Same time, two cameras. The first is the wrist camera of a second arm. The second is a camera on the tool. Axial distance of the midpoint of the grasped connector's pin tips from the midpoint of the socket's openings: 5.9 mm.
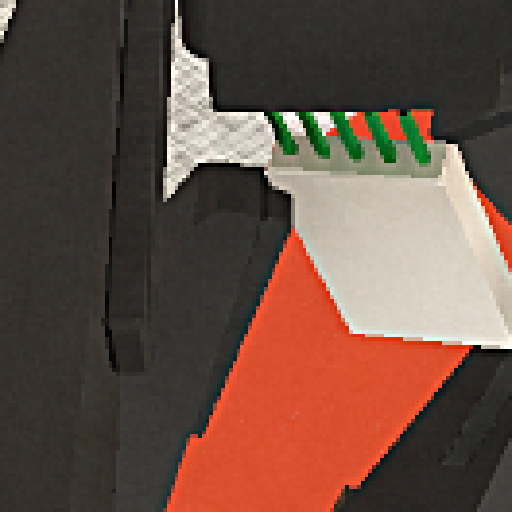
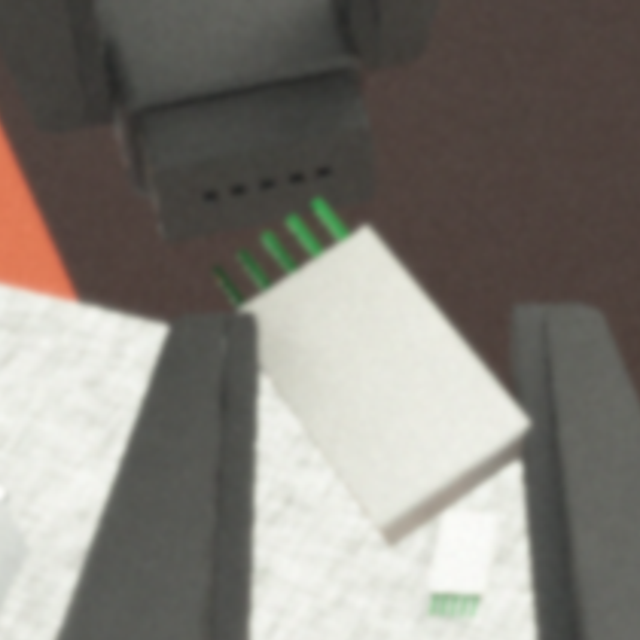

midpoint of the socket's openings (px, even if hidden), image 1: x=355, y=56
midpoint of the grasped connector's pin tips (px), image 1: x=334, y=108
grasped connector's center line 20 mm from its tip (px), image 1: x=406, y=255
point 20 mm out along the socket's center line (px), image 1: x=356, y=218
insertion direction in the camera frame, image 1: [-0.01, -0.66, -0.75]
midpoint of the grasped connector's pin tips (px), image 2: x=266, y=236
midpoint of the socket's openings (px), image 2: x=267, y=185
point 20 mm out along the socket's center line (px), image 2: x=325, y=355
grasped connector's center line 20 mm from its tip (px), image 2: x=388, y=394
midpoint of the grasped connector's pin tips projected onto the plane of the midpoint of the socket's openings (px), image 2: x=250, y=189
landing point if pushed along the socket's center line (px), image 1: x=333, y=57
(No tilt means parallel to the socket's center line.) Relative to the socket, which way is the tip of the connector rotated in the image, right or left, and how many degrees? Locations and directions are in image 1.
Left, 15 degrees
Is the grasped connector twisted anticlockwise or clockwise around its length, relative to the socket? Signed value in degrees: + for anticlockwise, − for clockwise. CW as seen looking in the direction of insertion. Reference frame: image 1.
15
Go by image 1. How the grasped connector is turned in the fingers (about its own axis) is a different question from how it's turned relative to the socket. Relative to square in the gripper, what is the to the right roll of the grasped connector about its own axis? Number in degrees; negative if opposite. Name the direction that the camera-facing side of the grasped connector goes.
-15
